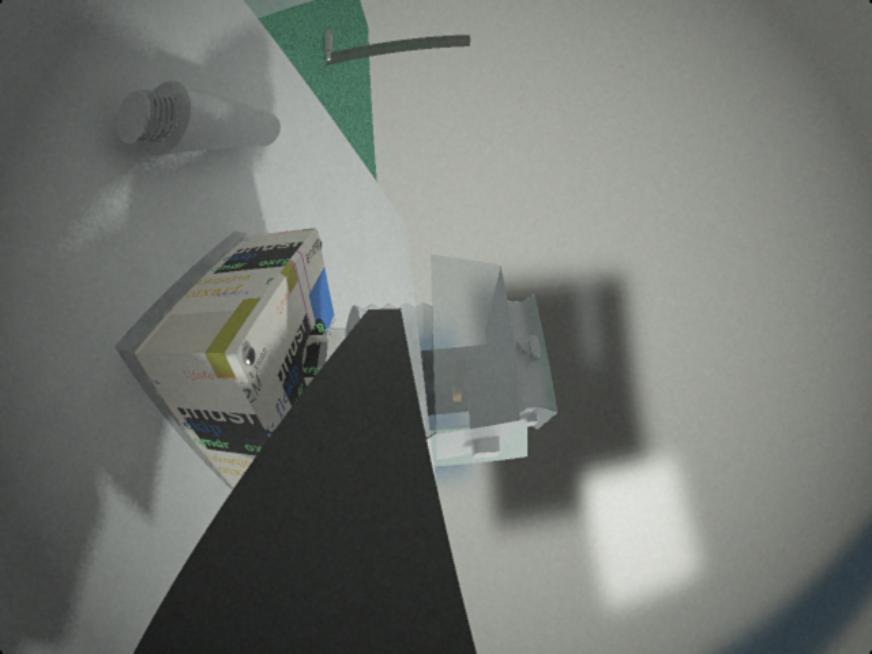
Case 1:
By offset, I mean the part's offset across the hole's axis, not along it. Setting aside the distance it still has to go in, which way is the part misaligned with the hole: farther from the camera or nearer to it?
Nearer
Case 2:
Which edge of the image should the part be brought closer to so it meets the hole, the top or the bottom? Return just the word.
top
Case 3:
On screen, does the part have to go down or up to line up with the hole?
Up
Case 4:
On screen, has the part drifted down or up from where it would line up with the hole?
Down
